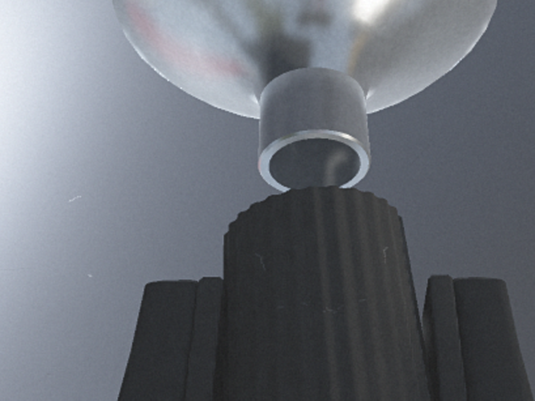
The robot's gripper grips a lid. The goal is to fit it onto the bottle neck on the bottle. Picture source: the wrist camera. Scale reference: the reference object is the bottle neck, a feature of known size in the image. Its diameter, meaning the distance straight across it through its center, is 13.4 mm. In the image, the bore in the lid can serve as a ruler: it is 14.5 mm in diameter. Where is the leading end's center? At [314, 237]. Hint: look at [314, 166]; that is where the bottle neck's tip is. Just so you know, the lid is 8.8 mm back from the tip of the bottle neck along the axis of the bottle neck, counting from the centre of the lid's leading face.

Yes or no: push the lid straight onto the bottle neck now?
No. Swing the lid's rear end 2.7° left, pivoting on its leading end. Move the lid 1 mm closer to the camera. Then push it straight on.
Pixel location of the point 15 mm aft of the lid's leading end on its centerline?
[326, 379]
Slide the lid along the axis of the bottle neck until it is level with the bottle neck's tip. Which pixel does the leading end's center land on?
[311, 169]
